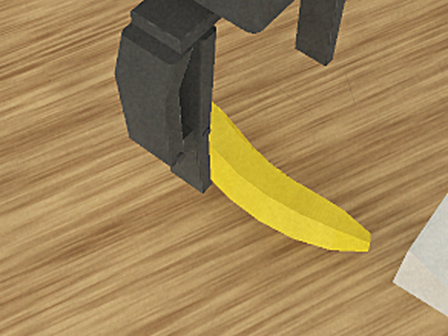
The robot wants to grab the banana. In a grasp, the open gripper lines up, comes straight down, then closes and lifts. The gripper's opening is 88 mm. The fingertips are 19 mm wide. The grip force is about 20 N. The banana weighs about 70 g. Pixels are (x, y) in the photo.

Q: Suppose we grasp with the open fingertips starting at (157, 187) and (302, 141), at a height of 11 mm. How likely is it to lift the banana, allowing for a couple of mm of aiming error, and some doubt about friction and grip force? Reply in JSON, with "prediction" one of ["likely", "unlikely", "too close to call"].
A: {"prediction": "likely"}
